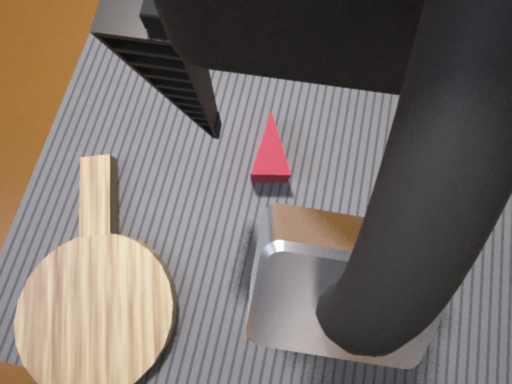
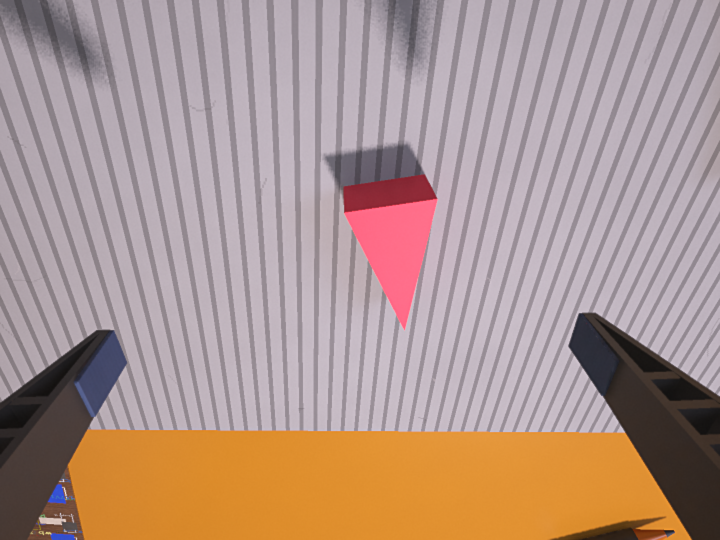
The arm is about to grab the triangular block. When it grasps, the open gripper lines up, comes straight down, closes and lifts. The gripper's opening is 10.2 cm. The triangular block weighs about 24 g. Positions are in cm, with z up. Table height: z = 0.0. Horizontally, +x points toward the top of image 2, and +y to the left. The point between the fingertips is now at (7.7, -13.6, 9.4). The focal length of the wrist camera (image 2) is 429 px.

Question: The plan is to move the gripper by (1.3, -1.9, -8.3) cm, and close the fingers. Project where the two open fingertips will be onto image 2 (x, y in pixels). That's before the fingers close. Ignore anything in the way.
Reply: (260, 167) and (529, 160)

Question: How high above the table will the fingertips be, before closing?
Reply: 1.1 cm

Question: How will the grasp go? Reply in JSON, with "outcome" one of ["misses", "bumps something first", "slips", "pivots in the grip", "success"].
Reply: {"outcome": "misses"}

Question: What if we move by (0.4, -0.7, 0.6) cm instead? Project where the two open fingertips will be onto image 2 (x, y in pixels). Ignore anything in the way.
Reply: (136, 350) and (620, 332)

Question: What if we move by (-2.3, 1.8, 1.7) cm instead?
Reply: (33, 482) and (502, 461)

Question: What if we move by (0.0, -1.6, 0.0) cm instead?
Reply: (195, 344) and (642, 328)

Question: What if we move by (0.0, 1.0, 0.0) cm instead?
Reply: (73, 347) and (528, 331)
